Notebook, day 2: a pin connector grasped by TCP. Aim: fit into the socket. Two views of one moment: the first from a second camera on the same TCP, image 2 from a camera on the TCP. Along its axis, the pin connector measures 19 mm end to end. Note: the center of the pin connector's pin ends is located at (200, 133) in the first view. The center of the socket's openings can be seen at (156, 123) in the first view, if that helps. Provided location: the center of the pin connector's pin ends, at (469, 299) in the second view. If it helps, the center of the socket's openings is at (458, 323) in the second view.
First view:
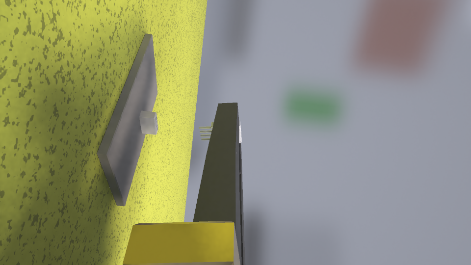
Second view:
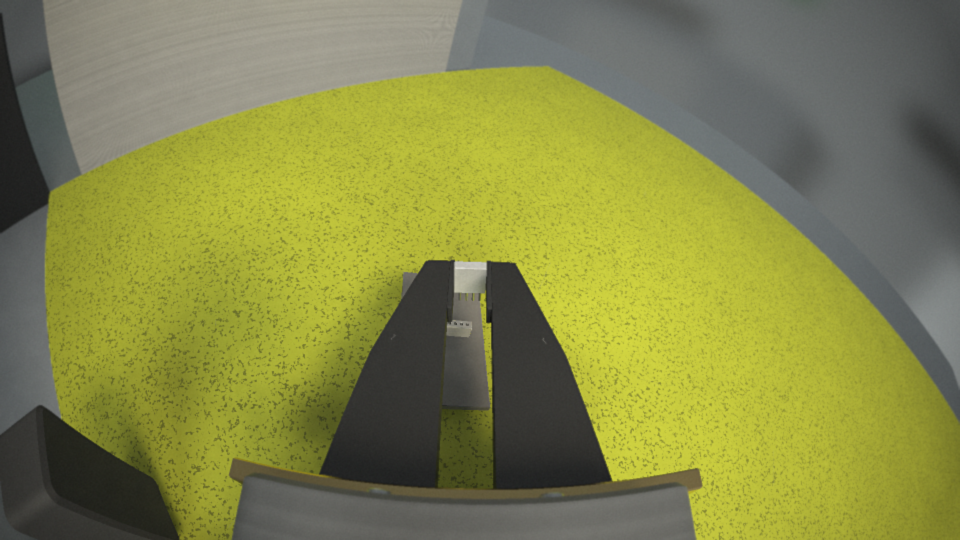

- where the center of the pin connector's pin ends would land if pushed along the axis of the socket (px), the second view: (459, 329)
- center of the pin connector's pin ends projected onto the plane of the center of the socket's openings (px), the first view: (155, 128)
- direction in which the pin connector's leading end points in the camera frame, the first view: [-1.00, 0.04, 0.04]
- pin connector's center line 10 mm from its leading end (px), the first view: (221, 132)
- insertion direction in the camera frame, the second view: [-0.24, 0.68, 0.70]
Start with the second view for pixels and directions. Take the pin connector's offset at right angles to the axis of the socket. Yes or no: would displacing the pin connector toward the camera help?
No
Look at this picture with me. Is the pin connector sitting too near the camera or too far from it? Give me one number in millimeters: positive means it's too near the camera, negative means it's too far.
+2.8 mm
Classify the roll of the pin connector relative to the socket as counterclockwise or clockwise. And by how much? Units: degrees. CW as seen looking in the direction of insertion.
5 degrees clockwise
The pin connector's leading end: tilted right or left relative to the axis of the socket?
right
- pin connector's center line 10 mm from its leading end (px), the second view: (470, 282)
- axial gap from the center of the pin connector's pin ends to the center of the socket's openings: 20.3 mm
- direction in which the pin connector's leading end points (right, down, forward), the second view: [-0.04, 0.70, 0.71]
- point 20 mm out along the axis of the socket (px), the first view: (200, 128)
